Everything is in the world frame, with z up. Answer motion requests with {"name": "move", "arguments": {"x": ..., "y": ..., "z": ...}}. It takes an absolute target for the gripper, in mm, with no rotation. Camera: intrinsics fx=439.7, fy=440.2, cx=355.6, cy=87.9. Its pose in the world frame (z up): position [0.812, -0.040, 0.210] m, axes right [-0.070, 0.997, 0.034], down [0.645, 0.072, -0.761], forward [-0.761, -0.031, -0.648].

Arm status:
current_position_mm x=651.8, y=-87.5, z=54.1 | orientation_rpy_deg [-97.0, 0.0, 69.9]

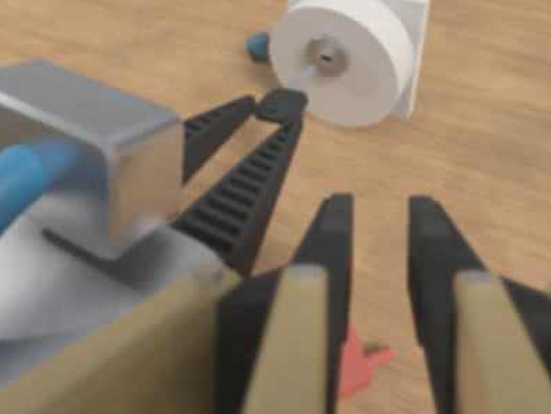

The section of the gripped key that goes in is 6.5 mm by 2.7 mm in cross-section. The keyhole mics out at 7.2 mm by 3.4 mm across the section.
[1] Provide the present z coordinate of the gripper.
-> 54.1
